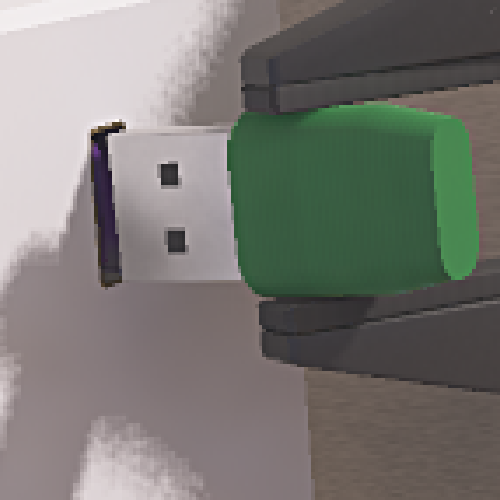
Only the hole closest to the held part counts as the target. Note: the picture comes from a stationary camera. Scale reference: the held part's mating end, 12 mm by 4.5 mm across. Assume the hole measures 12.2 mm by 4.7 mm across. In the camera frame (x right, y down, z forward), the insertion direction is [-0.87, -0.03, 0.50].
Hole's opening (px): (112, 204)
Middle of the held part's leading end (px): (127, 204)
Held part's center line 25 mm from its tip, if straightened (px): (398, 210)
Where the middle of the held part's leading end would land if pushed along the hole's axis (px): (113, 204)
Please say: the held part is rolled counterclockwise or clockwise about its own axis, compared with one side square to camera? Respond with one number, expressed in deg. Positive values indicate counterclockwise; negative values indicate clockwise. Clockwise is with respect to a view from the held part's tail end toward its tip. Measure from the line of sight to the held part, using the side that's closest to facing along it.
9
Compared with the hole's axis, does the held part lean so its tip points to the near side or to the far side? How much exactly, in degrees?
0 degrees
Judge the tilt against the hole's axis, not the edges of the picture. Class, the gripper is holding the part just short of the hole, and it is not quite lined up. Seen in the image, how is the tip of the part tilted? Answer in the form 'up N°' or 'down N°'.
down 2°
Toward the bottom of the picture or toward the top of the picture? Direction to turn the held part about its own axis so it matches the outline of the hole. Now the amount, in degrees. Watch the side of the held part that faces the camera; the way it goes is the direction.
0 degrees
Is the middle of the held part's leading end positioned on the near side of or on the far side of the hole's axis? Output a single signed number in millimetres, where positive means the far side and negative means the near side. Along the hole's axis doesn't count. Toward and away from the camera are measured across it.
0.0
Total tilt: 2 degrees
